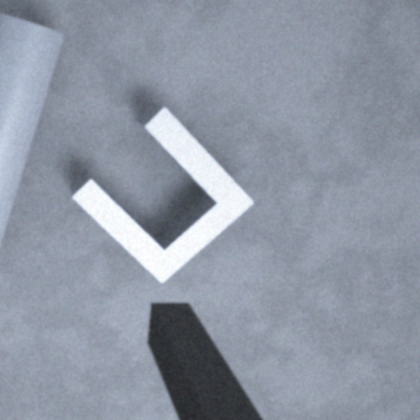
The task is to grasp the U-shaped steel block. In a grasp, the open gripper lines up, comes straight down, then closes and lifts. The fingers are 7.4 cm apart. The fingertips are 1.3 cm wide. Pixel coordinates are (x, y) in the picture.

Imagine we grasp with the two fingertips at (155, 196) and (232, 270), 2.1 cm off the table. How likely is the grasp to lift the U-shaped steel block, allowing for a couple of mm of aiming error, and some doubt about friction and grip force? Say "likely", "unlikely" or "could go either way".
could go either way
